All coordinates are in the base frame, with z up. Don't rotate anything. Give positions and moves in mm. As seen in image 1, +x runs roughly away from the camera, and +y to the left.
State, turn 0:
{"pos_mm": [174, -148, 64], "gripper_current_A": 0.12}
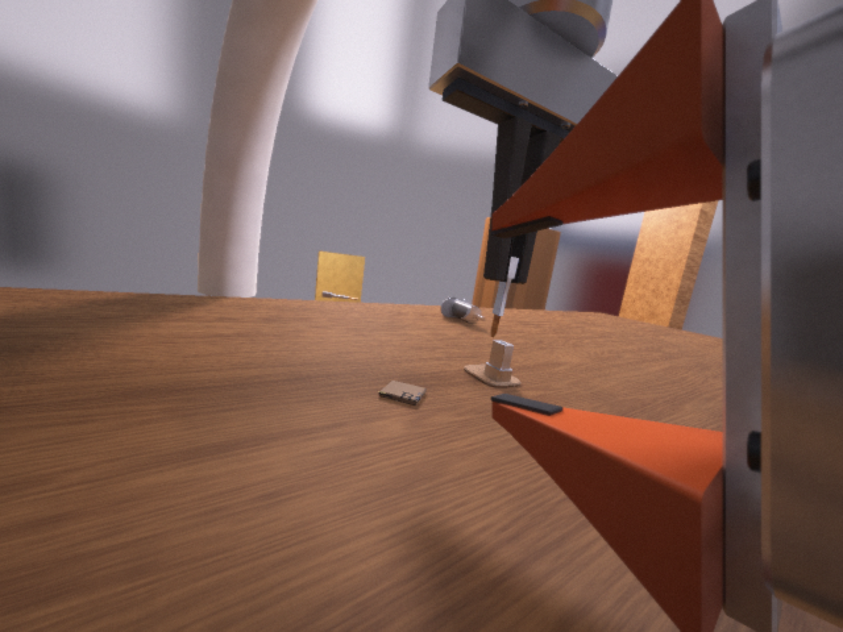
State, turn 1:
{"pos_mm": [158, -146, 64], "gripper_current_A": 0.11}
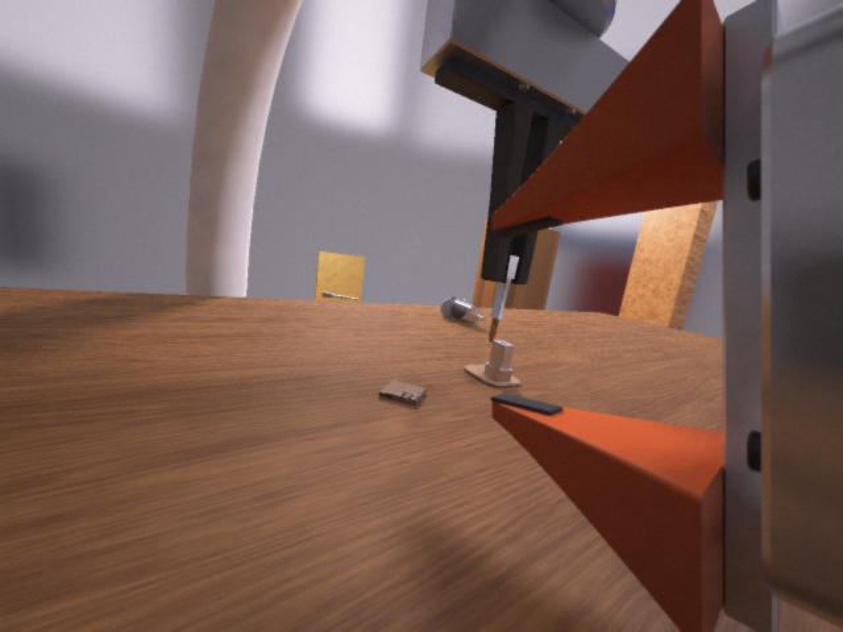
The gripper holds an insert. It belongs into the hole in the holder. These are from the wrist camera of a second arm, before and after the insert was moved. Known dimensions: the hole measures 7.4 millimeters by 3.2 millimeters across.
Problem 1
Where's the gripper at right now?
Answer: [158, -146, 64]
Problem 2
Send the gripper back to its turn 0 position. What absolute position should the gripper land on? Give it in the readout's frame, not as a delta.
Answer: [174, -148, 64]
